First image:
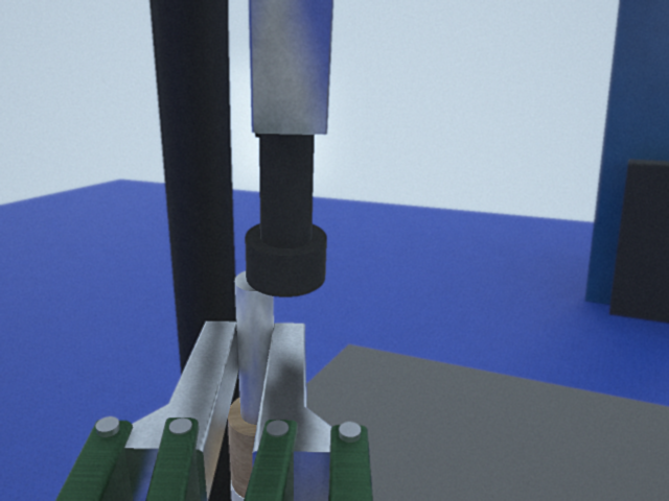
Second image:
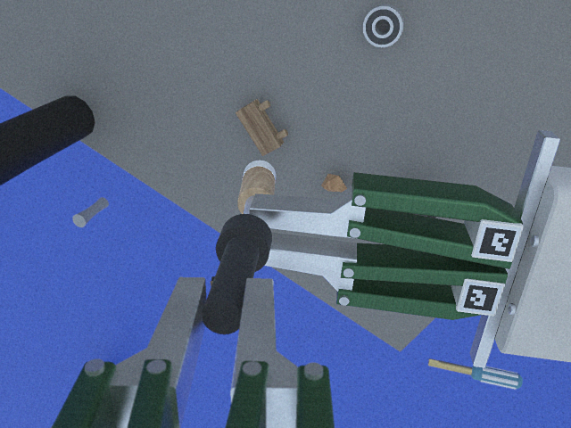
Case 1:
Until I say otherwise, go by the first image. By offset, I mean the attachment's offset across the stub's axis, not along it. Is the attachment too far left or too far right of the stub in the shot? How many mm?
Right, 8.2 mm
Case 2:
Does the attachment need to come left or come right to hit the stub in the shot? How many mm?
Left, 8.2 mm
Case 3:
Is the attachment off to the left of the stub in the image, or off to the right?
It's off to the right.
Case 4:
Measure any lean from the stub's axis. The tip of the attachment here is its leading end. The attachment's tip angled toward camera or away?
toward
